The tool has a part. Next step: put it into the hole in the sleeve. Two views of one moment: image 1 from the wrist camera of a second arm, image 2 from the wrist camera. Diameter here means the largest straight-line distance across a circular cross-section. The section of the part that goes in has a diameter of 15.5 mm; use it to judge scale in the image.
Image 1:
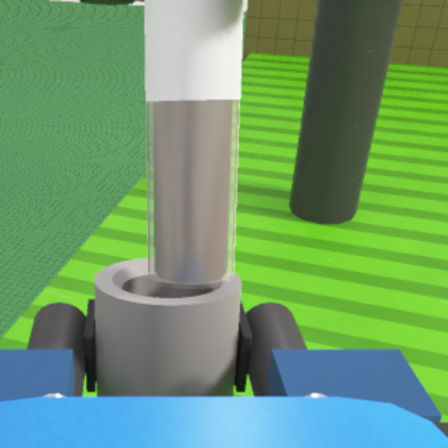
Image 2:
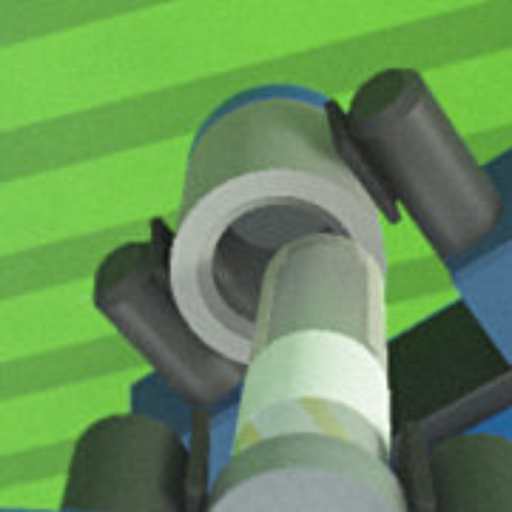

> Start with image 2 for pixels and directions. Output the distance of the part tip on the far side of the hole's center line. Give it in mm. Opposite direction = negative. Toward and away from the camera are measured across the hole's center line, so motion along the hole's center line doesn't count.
1.7
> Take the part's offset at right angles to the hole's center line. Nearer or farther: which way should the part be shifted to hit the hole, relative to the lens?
Nearer
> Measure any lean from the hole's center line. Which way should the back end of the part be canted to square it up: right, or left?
It should be canted right.
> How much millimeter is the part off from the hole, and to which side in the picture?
5.7 mm to the right
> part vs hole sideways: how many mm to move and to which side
5.7 mm, left
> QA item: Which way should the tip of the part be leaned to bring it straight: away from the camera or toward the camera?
The tip should be leaned 3° toward the camera.
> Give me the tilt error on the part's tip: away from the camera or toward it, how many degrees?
Away from the camera, 3°
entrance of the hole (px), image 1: [167, 278]
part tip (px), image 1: [190, 278]
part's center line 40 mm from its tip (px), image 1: [193, 39]
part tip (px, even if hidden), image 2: [323, 288]
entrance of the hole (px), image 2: [278, 273]
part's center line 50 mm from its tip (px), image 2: [308, 488]
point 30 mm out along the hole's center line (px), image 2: [278, 387]
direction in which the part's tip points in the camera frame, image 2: [0.09, -0.49, 0.87]
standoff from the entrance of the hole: 1.5 mm
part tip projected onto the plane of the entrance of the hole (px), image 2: [322, 283]
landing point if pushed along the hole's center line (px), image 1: [190, 286]
